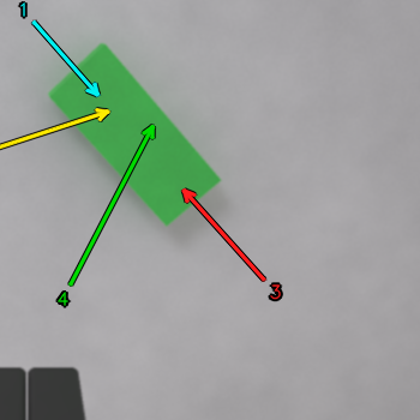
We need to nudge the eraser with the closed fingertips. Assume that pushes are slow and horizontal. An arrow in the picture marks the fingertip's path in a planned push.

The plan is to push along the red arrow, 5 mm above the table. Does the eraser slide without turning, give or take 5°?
Yes
